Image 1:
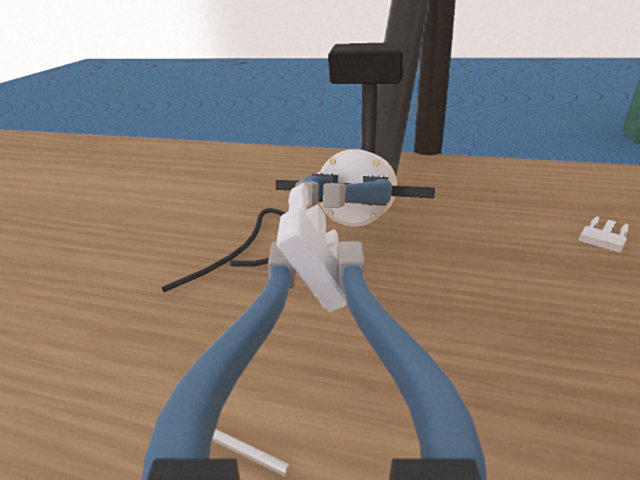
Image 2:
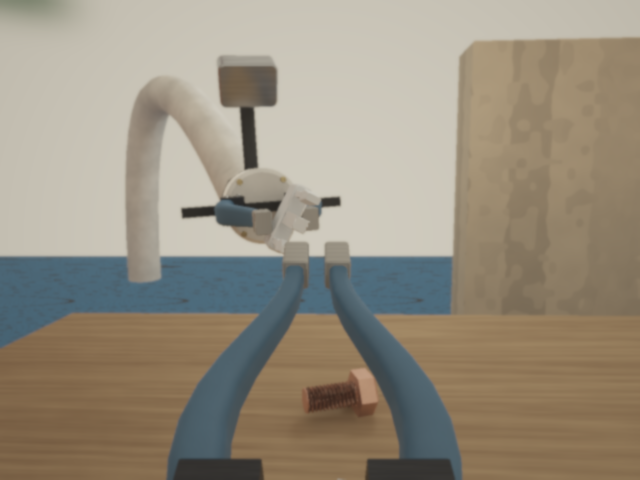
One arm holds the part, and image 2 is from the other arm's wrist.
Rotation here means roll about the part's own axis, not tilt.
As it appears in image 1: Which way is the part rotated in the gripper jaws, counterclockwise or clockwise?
Counterclockwise

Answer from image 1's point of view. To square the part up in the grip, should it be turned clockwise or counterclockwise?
Clockwise
